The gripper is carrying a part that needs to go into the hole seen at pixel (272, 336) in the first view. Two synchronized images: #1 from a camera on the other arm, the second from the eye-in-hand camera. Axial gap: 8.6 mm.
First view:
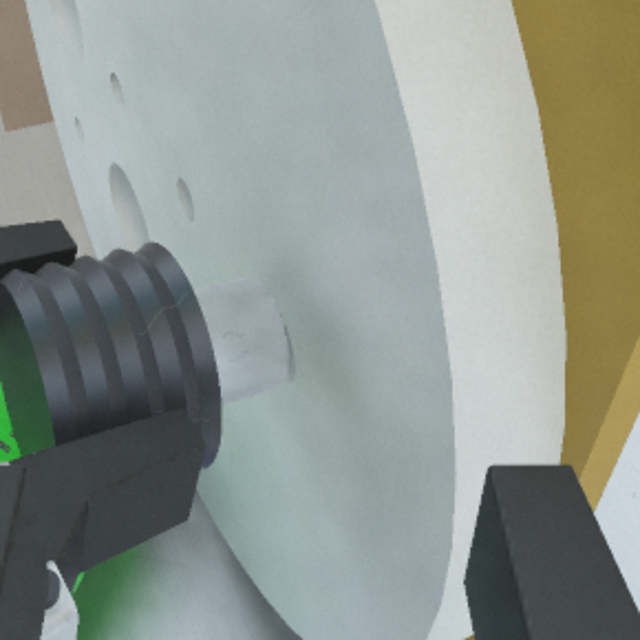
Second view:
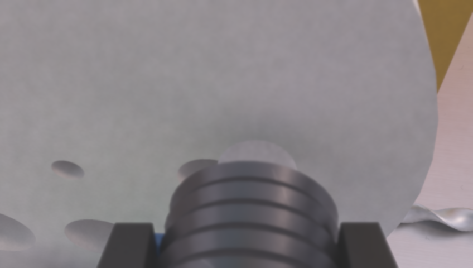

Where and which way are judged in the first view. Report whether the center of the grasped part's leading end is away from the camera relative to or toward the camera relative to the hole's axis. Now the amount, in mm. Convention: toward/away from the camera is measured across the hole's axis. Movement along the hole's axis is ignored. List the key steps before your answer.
The first view: tip at [262, 333], hole at [272, 336]
The second view: tip at [256, 167], hole at [210, 179]
Let g be the gap along the axis, d the offset away from the first view's camera, and s the offset downward in the first view
s ≈ -1.0 mm
In the first view it looks 1.3 mm out along the axis: 0.95 g + 0.3 d = 1.3
In the second view it looks 10.3 mm across the axis (right is positive): -0.49 d + 0.87 s = 10.3
Solving: g = 8.6 mm, d = -22.8 mm
Answer: Toward, 22.8 mm

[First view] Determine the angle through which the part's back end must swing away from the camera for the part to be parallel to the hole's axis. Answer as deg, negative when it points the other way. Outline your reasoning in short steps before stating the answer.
If it were straight, the part would be seen about 73° from end-on
It's seen about 67° from end-on
Its back end leans 73 - 67 = 6° toward the camera, so its tip points away from the camera
Answer: 6

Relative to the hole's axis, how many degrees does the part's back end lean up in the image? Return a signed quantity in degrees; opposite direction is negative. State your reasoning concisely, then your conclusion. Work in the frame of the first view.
Tip at [262, 333]
30 mm back along its center line: [79, 379]
If it were straight, that would be at [80, 396]
The difference has a component of 16.7 px up in the image
At about 6.77 px/mm, that's 16.7 / 6.77 = 2.5 mm
Its back end leans asin(2.5 / 30) = 5° that way, so its tip points down in the image
Answer: 5
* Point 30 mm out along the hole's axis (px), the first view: [115, 391]
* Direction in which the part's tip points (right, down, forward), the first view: [0.90, -0.20, 0.39]
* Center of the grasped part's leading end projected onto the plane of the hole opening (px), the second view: [259, 139]
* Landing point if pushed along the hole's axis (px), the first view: [310, 316]

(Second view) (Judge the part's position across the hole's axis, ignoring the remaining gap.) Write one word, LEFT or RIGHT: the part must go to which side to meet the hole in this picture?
LEFT

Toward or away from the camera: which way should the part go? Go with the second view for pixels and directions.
Away from the camera
